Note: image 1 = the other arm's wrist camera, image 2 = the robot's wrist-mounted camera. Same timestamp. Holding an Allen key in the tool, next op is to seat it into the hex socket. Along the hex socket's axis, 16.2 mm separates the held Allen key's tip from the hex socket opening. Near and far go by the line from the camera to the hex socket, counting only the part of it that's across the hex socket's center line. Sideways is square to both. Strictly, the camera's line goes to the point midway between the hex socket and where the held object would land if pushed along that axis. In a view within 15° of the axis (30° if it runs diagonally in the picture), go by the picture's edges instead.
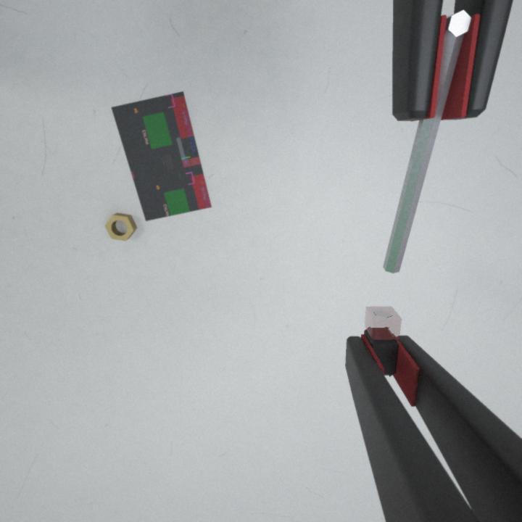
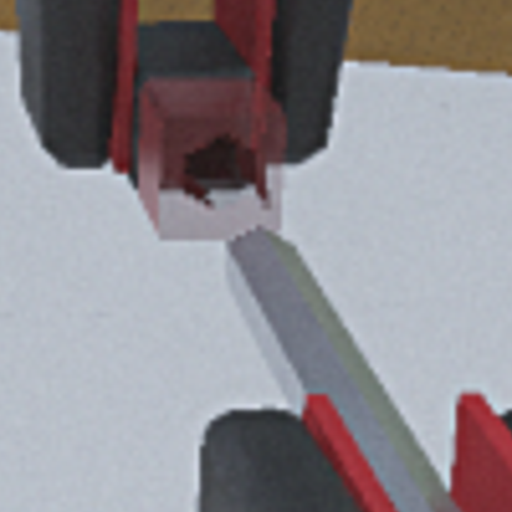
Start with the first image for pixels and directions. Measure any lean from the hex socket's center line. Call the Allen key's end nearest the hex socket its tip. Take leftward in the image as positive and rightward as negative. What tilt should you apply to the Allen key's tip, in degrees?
-8°
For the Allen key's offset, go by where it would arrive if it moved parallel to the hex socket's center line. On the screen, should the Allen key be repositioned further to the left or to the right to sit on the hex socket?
It should be repositioned further to the left.
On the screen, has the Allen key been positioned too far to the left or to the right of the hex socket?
It has been positioned too far to the right.
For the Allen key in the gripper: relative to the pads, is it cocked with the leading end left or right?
left
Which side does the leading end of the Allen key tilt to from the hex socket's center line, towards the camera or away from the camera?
away
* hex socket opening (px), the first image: (383, 312)
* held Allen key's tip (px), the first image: (390, 270)
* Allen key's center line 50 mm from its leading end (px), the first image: (430, 116)
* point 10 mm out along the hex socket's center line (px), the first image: (385, 286)
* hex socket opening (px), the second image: (221, 177)
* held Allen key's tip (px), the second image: (258, 261)
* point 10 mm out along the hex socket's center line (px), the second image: (253, 229)
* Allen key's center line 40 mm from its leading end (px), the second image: (371, 460)
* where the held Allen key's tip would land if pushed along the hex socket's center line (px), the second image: (206, 175)
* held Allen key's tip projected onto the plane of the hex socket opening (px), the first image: (386, 312)
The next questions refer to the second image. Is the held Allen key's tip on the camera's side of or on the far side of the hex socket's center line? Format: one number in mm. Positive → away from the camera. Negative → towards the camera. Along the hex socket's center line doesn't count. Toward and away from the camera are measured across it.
-0.8
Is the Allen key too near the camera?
Yes
